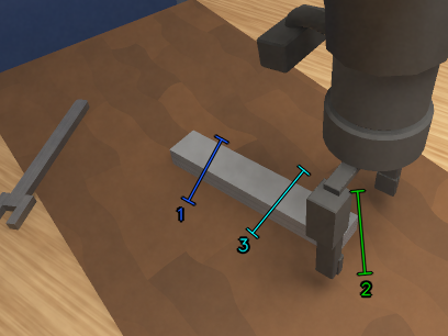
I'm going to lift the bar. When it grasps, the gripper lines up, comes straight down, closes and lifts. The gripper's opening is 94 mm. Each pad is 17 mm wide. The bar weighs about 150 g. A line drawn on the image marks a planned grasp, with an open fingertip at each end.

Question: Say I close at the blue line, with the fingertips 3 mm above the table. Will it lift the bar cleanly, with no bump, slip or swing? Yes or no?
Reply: No
